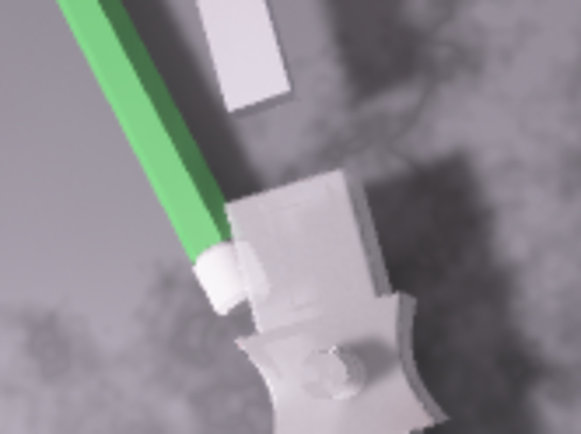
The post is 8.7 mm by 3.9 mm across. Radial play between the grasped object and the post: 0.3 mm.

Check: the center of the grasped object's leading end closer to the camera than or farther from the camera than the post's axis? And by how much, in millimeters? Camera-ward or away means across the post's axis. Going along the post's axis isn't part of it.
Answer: farther, 5 mm

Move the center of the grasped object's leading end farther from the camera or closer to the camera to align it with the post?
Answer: closer

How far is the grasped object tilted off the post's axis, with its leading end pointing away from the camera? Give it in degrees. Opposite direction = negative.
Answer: -1
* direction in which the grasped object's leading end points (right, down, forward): [-0.26, -0.96, 0.09]
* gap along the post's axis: 11 mm
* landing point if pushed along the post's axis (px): (273, 116)

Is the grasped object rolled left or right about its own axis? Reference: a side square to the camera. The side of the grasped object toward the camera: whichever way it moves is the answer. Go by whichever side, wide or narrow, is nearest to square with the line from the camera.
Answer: left
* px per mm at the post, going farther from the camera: 2.8
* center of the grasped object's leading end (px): (295, 194)
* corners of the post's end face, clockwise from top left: (227, 111), (290, 90), (298, 99), (237, 119)
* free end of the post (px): (263, 105)
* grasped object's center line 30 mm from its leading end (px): (352, 407)
